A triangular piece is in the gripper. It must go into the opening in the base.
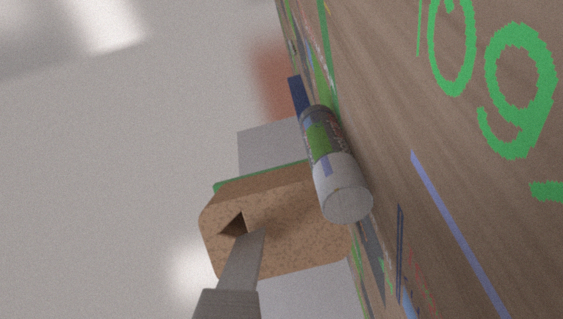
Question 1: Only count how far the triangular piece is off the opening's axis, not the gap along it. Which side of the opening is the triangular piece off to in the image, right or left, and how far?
Right, 11.0 mm

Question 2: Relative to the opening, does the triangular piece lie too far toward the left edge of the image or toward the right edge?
It lies too far toward the right edge.

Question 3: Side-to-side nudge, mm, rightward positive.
-11.0 mm

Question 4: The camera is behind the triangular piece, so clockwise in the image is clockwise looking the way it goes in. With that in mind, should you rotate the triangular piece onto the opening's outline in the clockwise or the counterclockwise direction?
Rotate it in the counterclockwise direction.

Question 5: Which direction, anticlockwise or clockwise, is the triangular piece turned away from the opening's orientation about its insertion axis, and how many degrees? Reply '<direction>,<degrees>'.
clockwise,22
